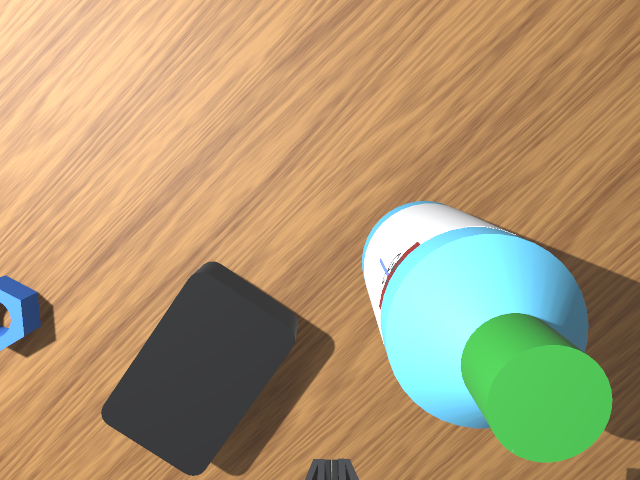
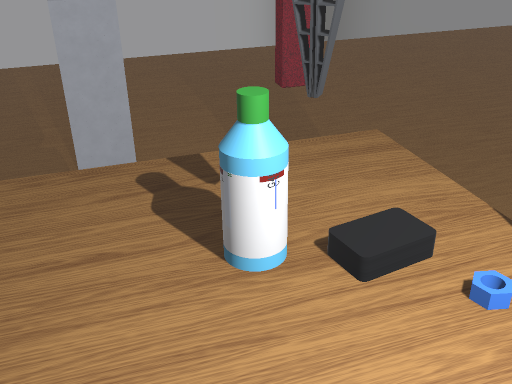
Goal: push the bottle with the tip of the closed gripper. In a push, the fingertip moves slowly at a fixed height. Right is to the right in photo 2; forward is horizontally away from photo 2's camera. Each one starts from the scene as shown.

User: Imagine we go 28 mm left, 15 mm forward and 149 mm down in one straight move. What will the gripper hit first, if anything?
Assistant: The bottle

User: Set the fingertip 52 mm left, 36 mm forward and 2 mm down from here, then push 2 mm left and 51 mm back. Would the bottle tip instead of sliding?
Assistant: Yes.

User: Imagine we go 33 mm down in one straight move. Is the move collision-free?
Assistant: Yes
